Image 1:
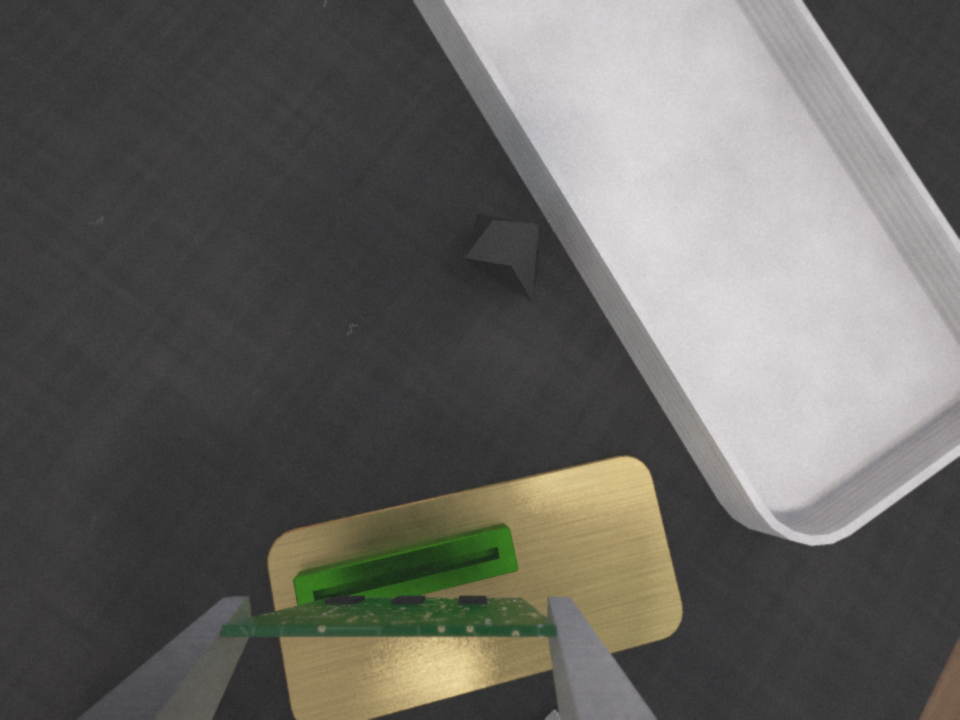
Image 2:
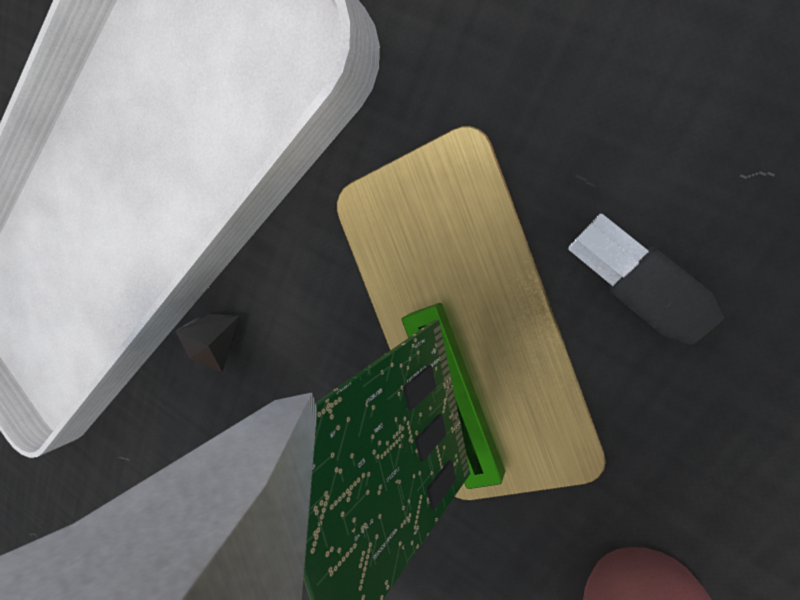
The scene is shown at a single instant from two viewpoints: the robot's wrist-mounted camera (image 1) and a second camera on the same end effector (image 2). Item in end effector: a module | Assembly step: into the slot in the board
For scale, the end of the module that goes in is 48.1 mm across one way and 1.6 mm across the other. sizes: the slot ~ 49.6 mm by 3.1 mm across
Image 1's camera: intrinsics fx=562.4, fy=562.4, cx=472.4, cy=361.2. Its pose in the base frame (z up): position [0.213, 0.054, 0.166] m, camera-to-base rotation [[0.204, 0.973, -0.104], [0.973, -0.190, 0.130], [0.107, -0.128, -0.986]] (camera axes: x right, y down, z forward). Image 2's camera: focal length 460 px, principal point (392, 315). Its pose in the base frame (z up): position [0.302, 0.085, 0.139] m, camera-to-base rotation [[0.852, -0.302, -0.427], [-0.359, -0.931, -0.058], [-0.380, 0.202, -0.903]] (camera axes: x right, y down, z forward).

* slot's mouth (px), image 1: (408, 574)
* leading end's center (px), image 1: (424, 601)
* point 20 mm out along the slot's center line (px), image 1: (407, 595)
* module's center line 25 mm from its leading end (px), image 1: (414, 609)
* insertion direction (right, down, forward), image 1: [-0.11, 0.13, 0.99]
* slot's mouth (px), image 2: (451, 400)
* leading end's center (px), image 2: (453, 399)
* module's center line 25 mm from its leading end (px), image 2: (407, 447)
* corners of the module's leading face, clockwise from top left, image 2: (434, 321), (439, 321), (470, 472), (465, 471)
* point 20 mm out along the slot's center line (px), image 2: (431, 428)
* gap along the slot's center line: 9.9 mm
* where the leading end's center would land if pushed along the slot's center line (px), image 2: (461, 387)
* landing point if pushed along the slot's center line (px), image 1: (423, 590)

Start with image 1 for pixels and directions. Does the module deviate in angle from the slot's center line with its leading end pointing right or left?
right

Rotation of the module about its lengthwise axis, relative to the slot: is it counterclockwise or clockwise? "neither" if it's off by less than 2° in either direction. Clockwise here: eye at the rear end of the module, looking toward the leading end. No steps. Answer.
clockwise

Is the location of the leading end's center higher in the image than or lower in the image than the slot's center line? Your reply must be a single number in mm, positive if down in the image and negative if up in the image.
4.1

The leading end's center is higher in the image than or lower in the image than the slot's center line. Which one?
lower

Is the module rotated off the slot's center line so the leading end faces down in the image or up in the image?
down

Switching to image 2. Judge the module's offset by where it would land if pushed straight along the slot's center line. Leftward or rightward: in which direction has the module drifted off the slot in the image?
Rightward

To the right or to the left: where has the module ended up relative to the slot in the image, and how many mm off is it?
To the right, 3.2 mm
